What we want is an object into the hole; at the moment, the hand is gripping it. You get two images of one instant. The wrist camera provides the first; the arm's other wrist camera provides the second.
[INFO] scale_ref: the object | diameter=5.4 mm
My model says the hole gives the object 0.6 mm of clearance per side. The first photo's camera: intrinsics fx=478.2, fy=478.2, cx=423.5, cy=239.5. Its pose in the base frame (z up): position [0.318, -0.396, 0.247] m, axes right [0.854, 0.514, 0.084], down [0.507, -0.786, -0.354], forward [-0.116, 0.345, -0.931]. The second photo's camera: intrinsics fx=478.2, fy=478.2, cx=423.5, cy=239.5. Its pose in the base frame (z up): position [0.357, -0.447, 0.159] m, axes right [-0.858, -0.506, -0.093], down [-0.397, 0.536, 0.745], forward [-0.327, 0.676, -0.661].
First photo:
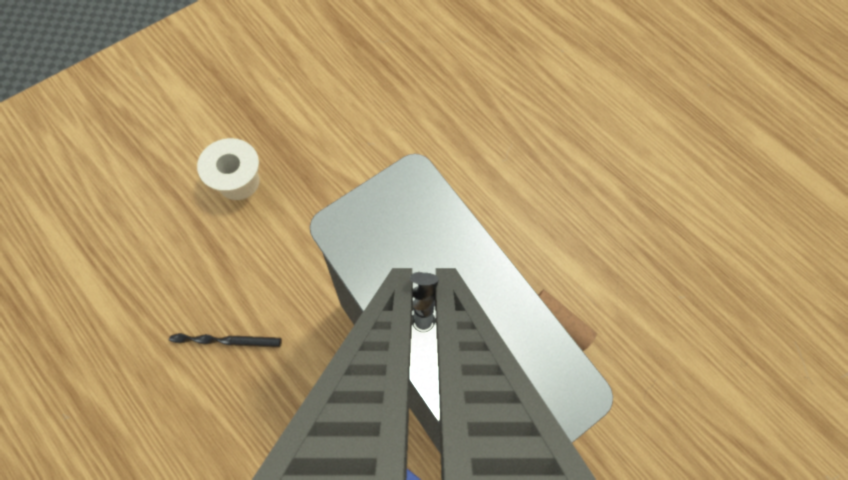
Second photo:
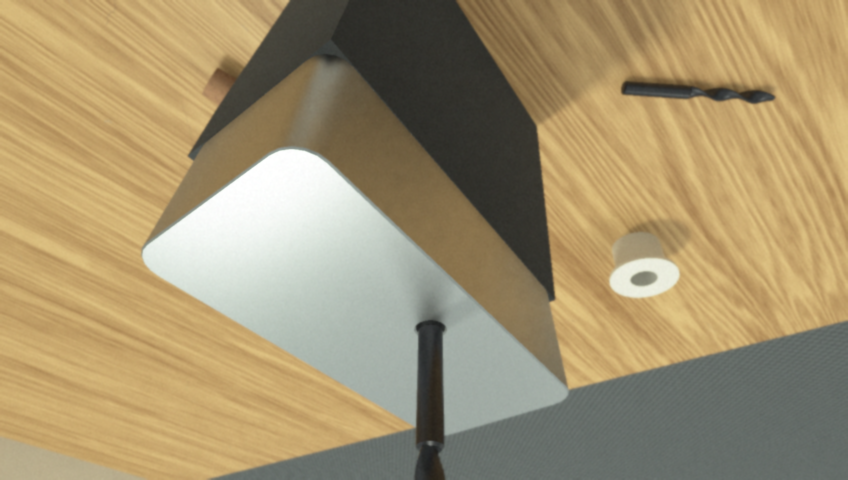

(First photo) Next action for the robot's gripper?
It's lined up and straight, so slide it straight in.
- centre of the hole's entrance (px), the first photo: (423, 320)
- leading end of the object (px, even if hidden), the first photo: (423, 321)
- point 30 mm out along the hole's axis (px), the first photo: (423, 303)
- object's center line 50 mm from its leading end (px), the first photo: (424, 287)
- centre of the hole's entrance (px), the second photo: (430, 329)
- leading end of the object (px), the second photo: (430, 329)
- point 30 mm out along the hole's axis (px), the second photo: (430, 471)
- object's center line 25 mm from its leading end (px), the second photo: (430, 443)
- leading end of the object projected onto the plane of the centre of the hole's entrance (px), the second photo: (430, 329)
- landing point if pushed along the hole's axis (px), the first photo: (423, 321)

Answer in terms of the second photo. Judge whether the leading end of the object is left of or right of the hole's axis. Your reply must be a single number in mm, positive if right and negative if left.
0.0
